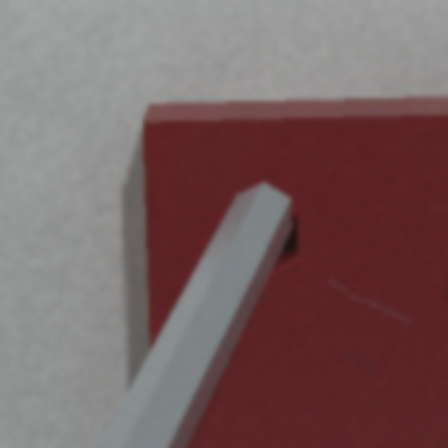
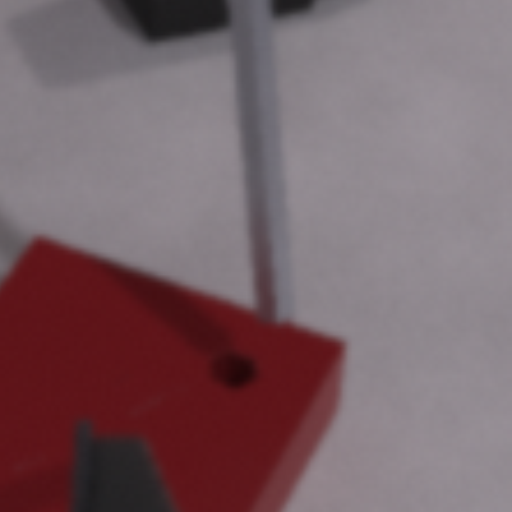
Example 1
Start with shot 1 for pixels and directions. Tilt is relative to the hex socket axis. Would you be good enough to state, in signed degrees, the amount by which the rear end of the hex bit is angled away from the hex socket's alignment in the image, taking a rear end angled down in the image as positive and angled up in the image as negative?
+15°
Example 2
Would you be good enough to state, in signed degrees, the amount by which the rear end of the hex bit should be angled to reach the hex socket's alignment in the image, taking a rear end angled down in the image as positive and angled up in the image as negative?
-15°
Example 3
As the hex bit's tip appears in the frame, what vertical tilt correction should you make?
Tip tilted down
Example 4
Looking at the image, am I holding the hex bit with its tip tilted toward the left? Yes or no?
No
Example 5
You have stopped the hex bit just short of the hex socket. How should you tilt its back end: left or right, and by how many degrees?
Right, 13°
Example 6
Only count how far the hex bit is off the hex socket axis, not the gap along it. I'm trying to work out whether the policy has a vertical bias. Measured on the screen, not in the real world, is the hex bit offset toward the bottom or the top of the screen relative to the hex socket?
Top
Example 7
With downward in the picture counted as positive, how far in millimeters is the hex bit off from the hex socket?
-3.7 mm
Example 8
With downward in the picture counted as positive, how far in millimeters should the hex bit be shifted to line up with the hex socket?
+3.7 mm
